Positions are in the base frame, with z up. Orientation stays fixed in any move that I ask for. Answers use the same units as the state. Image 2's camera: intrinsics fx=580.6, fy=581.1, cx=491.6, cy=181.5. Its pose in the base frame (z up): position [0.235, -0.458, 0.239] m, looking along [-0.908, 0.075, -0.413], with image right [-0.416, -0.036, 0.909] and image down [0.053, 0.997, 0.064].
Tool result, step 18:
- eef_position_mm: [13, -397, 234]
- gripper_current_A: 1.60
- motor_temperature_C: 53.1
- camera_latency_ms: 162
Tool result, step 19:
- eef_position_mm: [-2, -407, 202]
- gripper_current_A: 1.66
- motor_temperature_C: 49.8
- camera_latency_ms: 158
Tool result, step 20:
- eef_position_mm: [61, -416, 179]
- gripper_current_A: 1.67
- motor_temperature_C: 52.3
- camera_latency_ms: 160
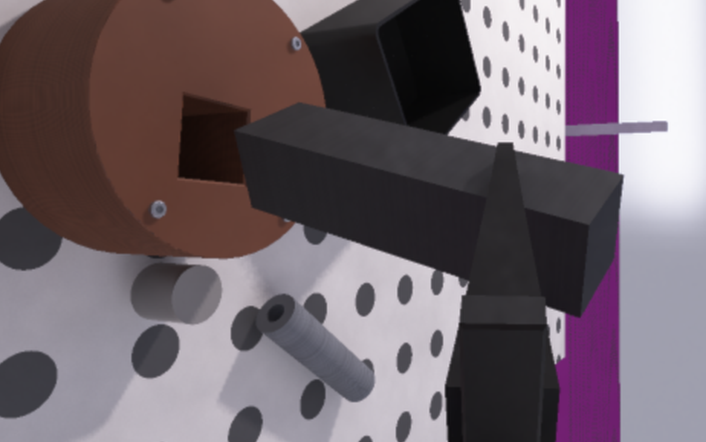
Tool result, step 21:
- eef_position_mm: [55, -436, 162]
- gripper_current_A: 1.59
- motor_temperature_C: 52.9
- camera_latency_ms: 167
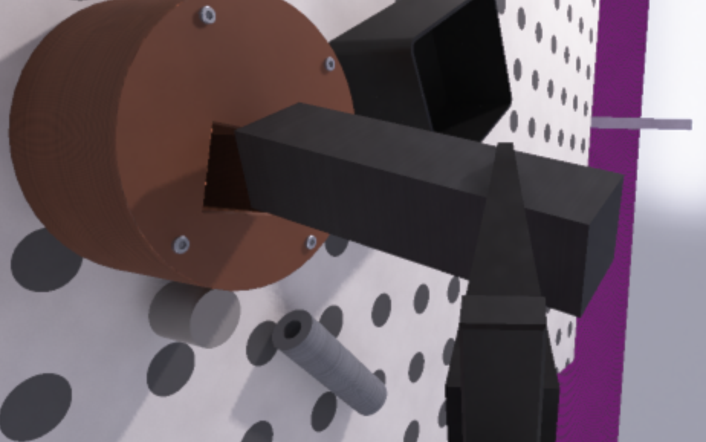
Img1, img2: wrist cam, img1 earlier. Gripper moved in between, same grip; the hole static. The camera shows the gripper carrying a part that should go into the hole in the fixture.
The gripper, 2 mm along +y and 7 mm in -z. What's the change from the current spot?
[0, 2, -7]
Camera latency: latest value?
167 ms
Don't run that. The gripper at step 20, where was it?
[61, -416, 179]
